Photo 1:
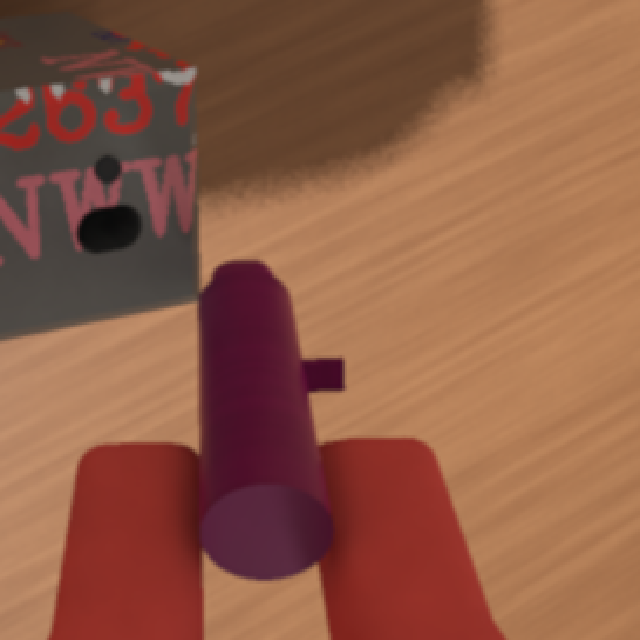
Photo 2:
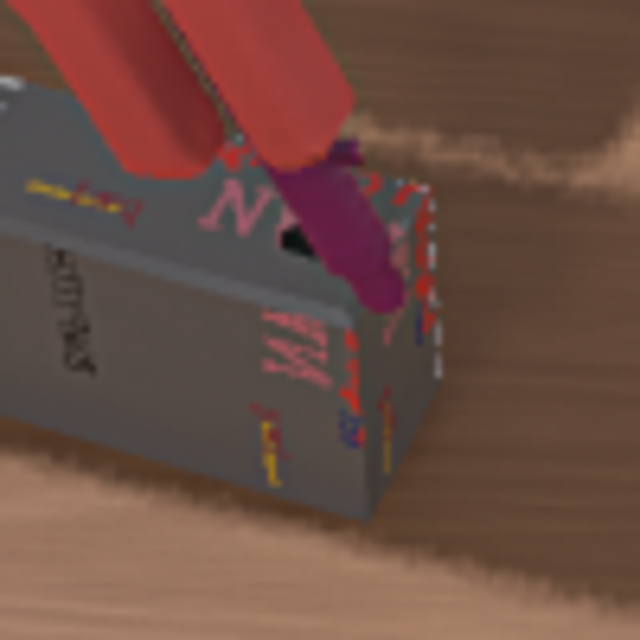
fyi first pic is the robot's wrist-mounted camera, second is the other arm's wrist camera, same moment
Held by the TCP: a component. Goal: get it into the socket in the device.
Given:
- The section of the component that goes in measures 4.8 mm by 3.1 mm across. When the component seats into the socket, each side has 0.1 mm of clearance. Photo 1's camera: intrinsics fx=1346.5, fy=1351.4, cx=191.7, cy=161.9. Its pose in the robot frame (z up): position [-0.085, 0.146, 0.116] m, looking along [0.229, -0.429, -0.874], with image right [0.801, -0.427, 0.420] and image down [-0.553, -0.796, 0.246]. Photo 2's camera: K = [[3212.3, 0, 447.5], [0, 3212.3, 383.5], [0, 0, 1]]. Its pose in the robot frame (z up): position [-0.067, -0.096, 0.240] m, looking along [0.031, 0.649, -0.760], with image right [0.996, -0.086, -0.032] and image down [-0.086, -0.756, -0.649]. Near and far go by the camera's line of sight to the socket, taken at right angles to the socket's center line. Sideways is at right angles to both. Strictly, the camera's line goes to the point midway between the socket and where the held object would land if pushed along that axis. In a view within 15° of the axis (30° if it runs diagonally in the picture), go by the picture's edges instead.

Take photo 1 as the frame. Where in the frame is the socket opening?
(109, 229)
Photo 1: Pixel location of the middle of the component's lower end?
(241, 274)
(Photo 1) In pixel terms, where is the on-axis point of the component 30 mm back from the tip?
(261, 475)
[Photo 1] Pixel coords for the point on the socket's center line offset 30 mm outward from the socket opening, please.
(313, 390)
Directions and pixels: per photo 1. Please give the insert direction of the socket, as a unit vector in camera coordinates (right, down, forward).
[-0.42, -0.25, 0.87]
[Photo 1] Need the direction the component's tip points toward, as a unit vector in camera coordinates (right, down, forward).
[0.00, -0.29, 0.96]
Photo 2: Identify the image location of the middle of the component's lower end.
(389, 303)
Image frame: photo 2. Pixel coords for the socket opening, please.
(305, 241)
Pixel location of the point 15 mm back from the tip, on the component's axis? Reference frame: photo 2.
(313, 179)
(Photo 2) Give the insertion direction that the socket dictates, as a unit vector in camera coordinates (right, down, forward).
[0.03, 0.65, 0.76]
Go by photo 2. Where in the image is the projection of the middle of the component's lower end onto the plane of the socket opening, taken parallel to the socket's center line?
(389, 310)
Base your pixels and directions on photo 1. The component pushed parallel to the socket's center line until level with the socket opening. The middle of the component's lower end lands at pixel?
(236, 270)
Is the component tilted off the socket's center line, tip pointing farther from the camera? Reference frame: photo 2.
no
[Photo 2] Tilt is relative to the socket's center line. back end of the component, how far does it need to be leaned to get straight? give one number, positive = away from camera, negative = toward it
-11°
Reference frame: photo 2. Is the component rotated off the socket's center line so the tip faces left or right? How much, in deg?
right, 22°
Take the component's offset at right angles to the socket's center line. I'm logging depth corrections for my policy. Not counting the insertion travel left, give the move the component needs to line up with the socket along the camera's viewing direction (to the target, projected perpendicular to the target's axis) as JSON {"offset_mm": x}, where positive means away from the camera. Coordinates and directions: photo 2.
{"offset_mm": 9.2}
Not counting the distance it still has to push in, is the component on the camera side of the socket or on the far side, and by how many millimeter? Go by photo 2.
On the camera side, 9.2 mm.
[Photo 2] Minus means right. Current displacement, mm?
-6.9 mm
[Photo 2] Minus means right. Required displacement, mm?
6.9 mm
